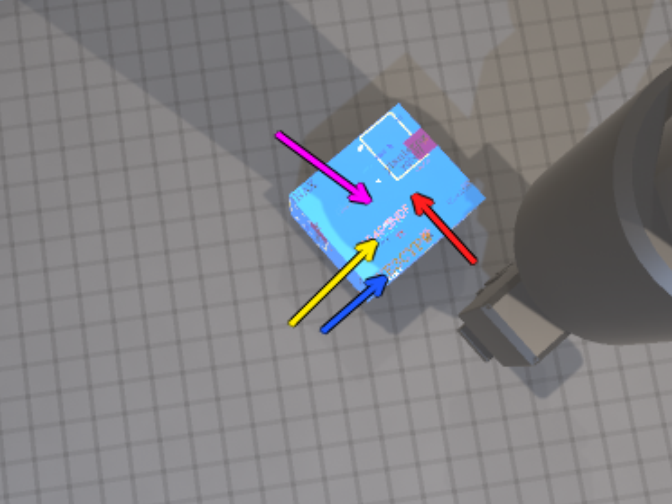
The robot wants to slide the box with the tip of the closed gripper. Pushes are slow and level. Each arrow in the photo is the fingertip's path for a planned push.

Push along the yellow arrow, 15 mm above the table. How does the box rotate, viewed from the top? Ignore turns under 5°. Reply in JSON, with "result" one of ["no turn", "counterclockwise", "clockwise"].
{"result": "counterclockwise"}
